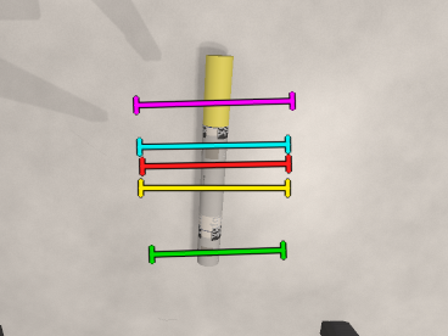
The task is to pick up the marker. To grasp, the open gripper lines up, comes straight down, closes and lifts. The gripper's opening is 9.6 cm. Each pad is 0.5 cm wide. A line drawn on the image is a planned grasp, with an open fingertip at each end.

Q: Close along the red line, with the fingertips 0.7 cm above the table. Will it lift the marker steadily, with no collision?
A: Yes
